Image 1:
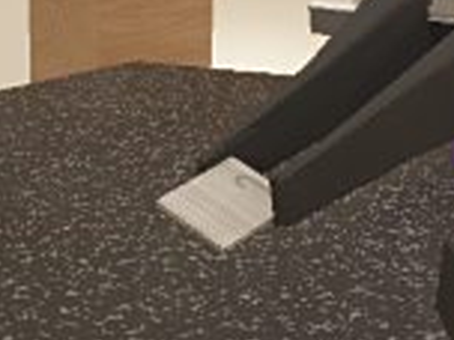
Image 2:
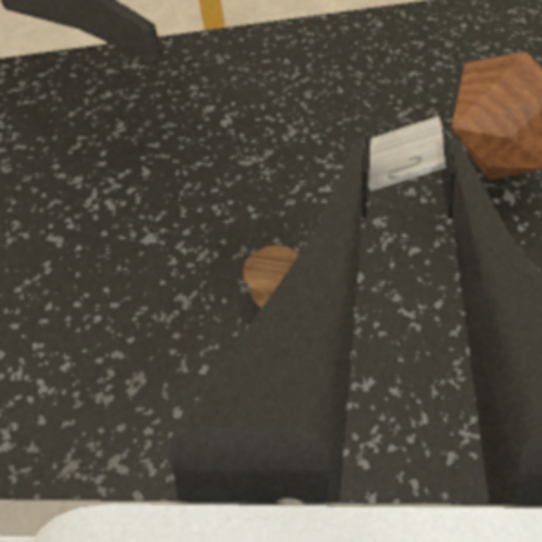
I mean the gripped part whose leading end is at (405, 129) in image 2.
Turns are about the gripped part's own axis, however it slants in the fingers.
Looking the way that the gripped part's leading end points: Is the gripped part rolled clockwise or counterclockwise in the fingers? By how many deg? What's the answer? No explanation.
21° counterclockwise

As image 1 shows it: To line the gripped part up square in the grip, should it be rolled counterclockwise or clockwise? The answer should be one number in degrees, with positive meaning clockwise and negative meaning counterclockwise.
-21

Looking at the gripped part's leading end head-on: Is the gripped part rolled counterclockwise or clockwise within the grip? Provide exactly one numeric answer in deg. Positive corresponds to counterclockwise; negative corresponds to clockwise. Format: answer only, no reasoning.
-21

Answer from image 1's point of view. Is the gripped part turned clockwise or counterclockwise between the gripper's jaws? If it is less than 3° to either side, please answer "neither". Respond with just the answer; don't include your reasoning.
clockwise

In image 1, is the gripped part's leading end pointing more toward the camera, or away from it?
toward
